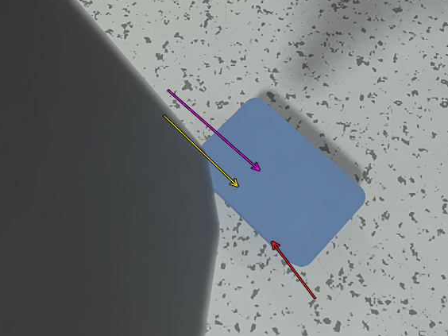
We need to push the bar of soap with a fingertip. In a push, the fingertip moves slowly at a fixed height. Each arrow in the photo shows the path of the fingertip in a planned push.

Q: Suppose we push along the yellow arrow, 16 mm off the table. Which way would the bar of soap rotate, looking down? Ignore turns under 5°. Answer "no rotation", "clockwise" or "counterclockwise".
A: counterclockwise
